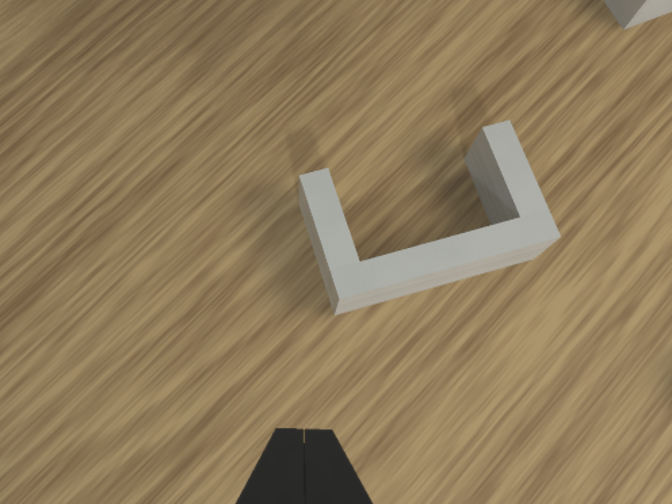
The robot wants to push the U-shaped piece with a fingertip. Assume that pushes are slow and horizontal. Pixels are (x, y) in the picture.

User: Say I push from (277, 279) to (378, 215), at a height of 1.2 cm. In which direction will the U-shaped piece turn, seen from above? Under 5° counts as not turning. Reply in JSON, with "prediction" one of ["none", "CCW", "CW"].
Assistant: {"prediction": "CW"}
